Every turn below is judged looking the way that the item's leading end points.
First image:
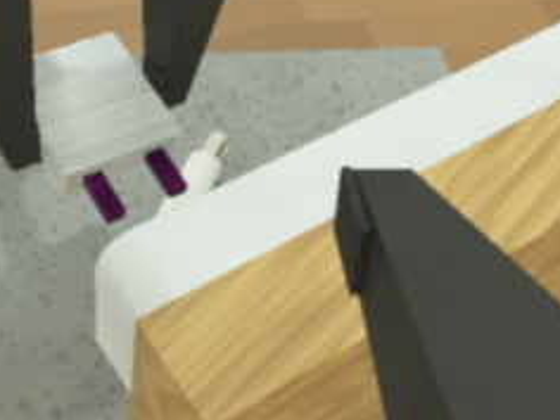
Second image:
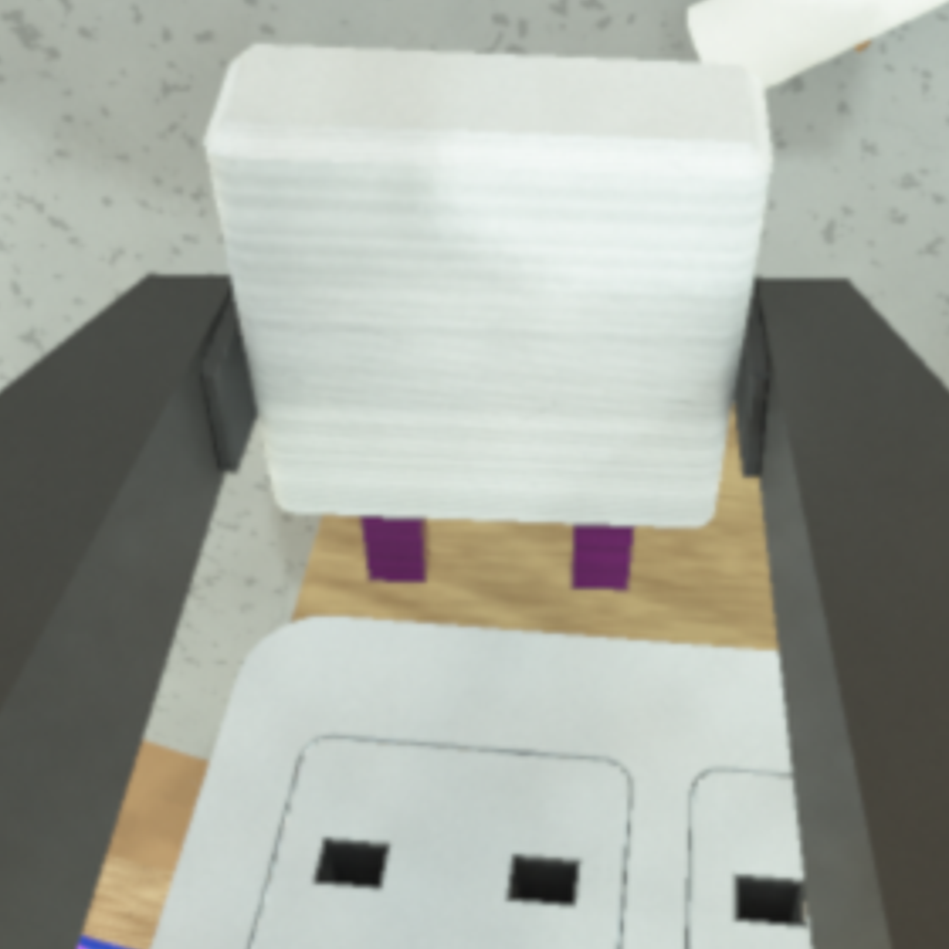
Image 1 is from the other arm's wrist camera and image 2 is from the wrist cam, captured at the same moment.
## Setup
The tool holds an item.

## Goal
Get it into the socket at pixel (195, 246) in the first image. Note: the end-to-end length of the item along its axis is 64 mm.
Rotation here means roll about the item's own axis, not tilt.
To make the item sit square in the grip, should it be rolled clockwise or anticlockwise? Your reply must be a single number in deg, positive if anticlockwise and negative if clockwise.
0

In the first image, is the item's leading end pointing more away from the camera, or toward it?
toward
